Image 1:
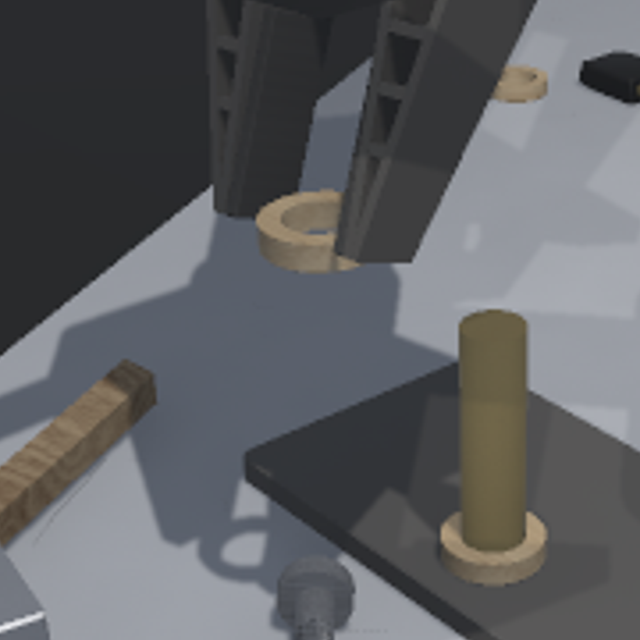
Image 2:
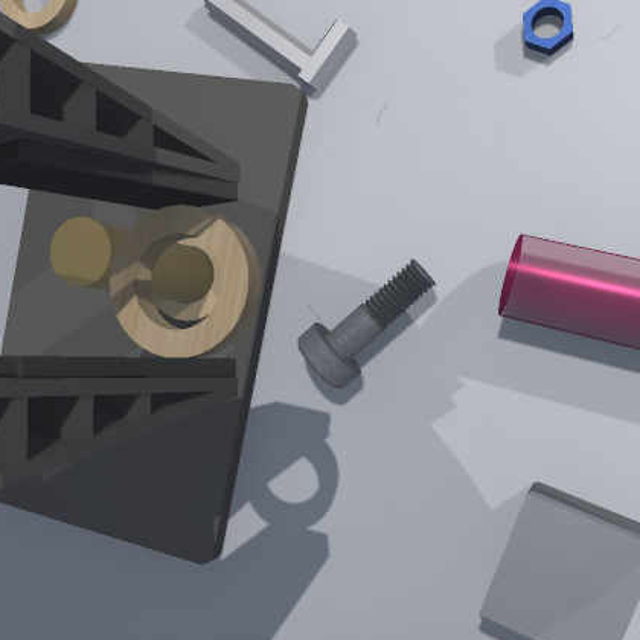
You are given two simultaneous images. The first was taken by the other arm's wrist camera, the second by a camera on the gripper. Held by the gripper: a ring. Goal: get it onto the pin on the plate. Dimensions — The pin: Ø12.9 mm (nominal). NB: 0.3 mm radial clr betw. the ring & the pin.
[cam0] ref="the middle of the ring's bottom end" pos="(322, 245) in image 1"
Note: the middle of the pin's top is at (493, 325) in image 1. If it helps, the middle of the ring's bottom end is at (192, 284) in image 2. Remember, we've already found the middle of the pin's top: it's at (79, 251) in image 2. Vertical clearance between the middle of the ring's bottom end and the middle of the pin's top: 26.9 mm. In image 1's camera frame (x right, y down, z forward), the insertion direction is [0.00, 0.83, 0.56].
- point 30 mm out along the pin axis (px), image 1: (493, 174)
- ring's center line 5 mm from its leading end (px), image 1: (321, 217)
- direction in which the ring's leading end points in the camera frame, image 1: [0.01, 0.83, 0.56]
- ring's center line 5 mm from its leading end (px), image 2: (177, 281)
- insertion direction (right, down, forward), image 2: [0.36, 0.00, 0.93]
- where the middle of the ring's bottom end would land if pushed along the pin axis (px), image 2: (258, 296)
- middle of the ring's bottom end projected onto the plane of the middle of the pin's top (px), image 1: (331, 385)
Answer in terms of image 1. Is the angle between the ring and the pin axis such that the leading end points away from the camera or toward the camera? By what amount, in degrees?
0°
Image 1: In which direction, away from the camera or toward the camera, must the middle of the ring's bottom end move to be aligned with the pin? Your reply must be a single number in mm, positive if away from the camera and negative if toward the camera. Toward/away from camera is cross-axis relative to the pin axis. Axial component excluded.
21
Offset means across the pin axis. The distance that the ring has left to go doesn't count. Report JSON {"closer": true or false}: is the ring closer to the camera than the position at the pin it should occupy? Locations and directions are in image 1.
{"closer": true}
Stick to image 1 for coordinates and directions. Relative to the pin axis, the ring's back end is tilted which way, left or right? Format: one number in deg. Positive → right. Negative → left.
0
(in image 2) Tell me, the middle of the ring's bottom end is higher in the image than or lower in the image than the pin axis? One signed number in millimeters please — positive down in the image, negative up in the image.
2
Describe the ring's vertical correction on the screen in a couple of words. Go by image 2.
Move it up
